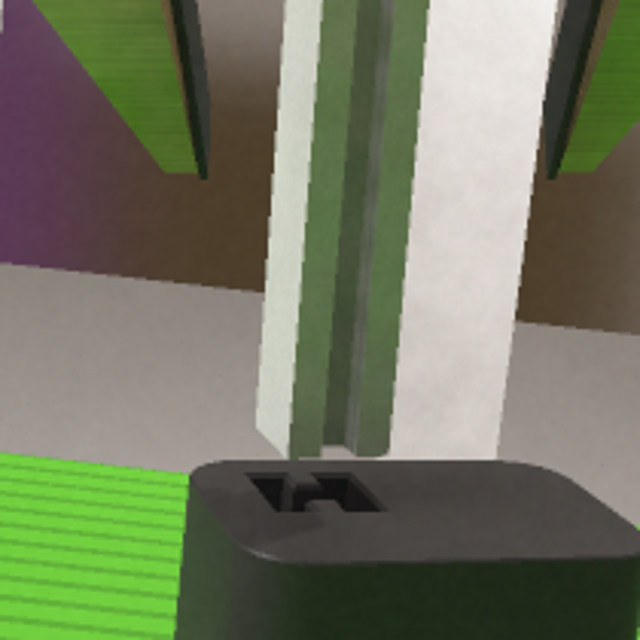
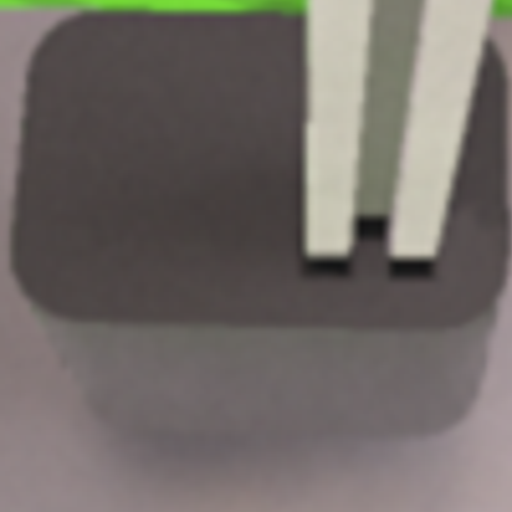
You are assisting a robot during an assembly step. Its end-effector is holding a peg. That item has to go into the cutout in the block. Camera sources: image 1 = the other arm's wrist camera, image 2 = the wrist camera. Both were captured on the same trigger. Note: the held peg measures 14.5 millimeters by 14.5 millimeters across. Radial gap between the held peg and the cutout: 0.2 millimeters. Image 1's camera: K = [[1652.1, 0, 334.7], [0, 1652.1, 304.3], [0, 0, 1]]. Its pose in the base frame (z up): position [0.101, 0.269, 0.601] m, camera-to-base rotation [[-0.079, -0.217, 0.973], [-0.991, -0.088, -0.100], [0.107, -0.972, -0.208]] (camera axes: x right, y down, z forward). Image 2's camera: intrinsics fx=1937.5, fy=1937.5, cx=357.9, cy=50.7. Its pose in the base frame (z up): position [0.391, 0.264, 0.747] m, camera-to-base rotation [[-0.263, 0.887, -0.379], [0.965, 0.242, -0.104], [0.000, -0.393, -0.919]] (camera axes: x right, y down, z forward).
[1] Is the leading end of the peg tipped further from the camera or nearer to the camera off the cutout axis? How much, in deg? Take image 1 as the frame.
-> 1° further

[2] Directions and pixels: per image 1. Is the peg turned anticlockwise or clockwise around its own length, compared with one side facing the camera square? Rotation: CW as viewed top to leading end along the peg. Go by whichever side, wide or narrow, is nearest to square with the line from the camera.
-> Anticlockwise

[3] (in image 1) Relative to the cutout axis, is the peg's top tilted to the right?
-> No

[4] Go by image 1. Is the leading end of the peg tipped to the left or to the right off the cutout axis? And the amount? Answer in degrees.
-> 2° right
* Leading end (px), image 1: (320, 441)
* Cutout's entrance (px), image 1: (315, 491)
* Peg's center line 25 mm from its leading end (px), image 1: (335, 265)
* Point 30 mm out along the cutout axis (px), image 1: (338, 281)
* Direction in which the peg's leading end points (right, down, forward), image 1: [-0.08, 0.97, 0.22]
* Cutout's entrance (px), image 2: (370, 213)
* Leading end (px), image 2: (370, 194)
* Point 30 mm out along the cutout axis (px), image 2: (371, 122)
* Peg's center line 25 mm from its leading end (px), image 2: (379, 115)
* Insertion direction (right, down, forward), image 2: [0.00, 0.39, 0.92]
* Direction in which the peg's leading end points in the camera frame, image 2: [-0.03, 0.39, 0.92]
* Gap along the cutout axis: 7.3 mm
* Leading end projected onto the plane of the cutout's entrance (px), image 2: (370, 214)
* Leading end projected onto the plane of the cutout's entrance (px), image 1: (315, 491)

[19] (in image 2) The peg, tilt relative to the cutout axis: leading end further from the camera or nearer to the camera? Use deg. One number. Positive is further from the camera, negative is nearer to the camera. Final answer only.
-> 0

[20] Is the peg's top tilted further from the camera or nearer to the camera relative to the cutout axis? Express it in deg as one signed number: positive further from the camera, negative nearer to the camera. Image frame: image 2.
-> 0

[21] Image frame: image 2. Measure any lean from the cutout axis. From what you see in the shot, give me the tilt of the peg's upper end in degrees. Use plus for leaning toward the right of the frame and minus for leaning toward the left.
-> 2°
